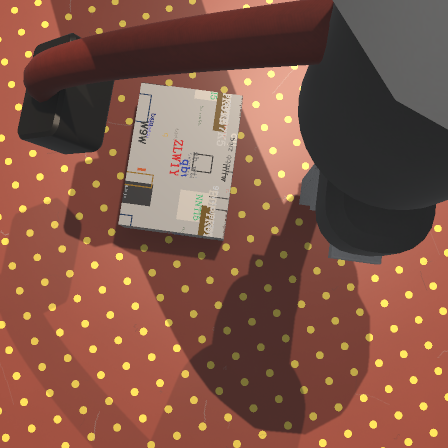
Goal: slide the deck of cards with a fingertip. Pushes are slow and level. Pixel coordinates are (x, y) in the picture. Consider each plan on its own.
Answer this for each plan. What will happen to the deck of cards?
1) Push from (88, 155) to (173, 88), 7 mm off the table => It slides, and turns clockwise by about 25° (seen from above).
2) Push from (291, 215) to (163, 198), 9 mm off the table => It slides, and turns clockwise by about 40° (seen from above).
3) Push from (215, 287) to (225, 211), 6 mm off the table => It slides, and turns counterclockwise by about 15° (seen from above).
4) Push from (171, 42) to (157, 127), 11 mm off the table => It slides, and turns counterclockwise by about 10° (seen from above).
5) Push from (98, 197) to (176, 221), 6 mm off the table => It slides, and turns counterclockwise by about 35° (seen from above).
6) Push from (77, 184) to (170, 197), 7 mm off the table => It slides, and turns counterclockwise by about 25° (seen from above).
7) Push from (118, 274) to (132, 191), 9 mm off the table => It slides, and turns clockwise by about 15° (seen from above).
